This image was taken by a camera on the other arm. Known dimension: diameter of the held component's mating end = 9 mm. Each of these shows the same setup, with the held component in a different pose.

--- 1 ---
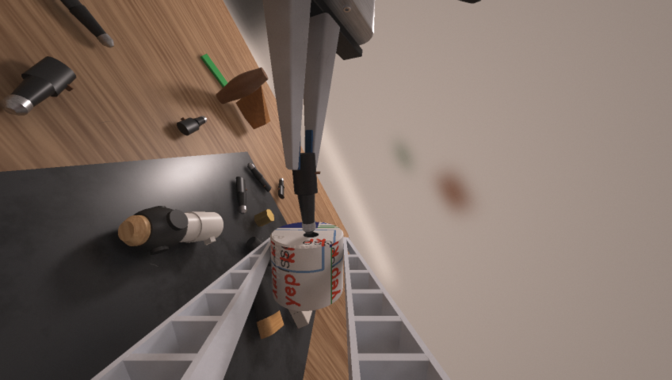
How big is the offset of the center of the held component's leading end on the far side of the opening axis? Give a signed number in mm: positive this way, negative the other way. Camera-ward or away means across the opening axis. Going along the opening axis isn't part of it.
-1.2
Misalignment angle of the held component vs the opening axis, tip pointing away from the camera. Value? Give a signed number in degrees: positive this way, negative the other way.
5
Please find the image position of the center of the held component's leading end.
[309, 232]
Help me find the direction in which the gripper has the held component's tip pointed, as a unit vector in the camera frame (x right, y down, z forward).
[0.05, 0.96, 0.26]

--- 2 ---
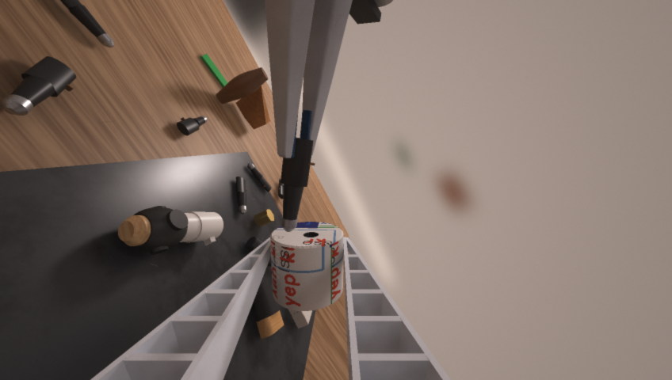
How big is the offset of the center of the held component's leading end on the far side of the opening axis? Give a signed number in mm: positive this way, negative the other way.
-18.6
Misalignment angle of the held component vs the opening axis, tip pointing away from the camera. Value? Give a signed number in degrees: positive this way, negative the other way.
6
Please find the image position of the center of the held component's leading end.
[288, 230]
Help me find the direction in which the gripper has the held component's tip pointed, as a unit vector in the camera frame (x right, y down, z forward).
[-0.16, 0.96, 0.23]

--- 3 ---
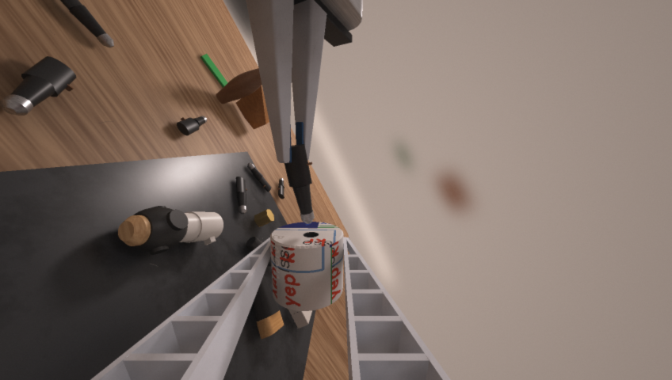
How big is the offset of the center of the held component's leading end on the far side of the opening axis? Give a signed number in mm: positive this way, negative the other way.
4.4
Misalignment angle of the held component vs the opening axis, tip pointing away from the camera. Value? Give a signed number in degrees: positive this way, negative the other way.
9
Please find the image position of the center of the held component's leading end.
[308, 222]
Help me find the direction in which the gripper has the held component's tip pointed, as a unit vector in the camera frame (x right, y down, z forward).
[0.15, 0.93, 0.33]

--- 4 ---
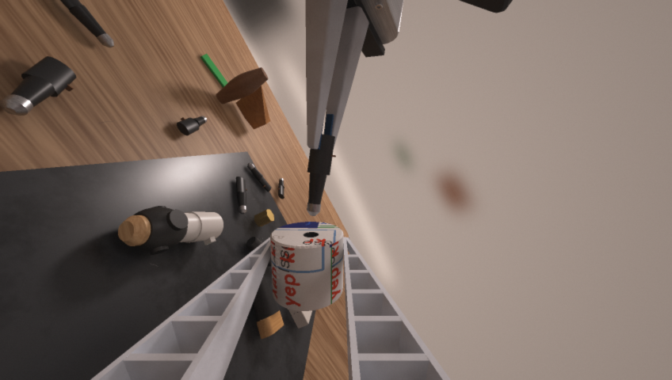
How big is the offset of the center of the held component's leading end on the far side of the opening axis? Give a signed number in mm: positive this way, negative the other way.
-0.9
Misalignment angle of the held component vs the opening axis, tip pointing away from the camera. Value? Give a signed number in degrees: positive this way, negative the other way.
-4
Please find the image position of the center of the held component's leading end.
[312, 215]
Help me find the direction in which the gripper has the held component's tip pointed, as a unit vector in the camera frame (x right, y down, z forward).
[-0.14, 0.99, 0.08]

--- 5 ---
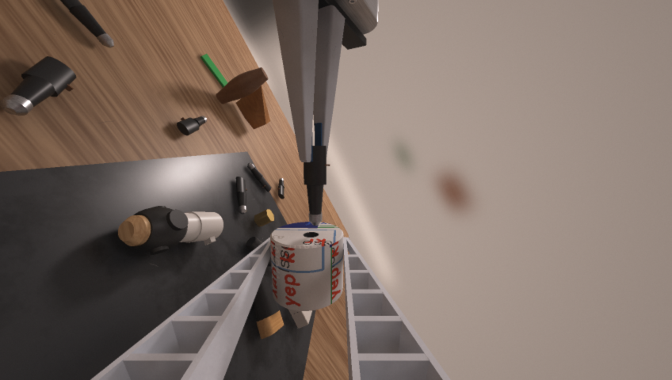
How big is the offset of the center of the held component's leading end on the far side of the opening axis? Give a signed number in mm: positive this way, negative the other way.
2.0
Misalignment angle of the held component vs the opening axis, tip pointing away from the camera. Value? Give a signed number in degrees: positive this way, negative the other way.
0
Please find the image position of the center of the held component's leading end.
[315, 224]
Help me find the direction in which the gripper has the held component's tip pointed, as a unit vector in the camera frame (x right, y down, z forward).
[0.00, 0.99, 0.17]

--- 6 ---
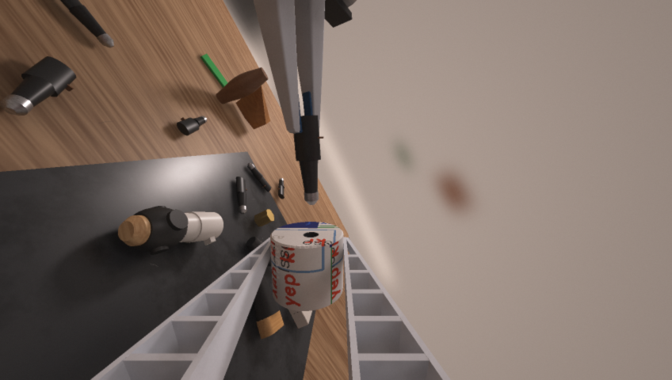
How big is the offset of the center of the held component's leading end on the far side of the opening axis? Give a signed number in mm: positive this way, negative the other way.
-7.0
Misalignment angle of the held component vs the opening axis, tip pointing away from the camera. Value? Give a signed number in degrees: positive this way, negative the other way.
6
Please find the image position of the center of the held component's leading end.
[312, 204]
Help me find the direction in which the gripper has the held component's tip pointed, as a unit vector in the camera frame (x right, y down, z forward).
[0.05, 0.96, 0.27]

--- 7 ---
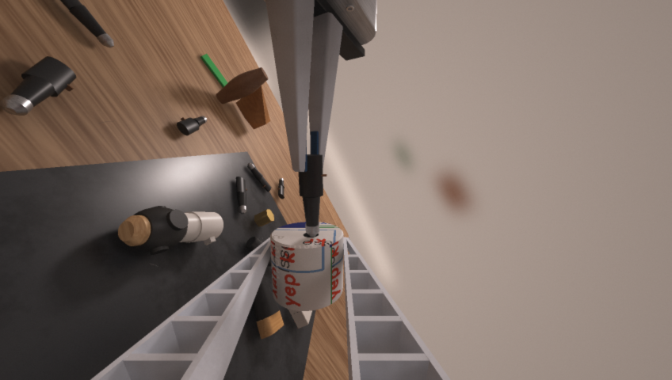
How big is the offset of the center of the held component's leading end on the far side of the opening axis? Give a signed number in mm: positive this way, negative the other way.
-3.7
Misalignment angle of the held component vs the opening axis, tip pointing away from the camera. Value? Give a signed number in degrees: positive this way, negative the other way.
6
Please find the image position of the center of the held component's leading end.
[312, 235]
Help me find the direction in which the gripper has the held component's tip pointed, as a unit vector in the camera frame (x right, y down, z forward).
[0.00, 0.96, 0.27]

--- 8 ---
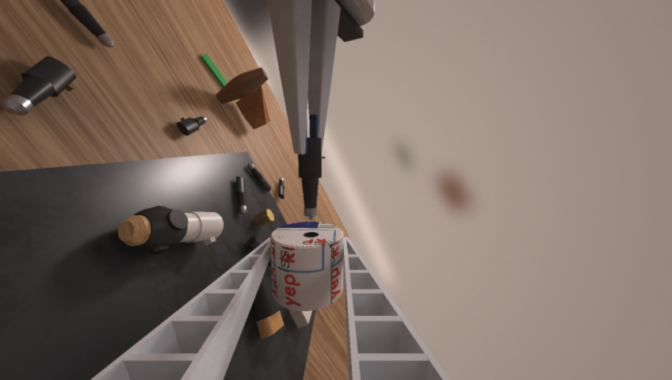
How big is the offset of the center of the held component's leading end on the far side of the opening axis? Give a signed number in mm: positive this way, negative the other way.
0.0
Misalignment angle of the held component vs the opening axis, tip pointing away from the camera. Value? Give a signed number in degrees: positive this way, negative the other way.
0
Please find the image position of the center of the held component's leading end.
[310, 218]
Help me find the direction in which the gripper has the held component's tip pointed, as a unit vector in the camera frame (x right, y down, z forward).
[0.00, 0.99, 0.17]
